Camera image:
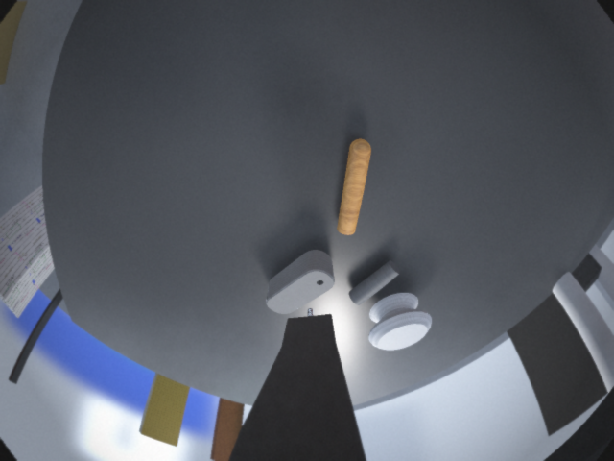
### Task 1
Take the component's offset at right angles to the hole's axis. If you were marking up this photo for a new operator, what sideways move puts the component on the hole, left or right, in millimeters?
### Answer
Right, 6 mm
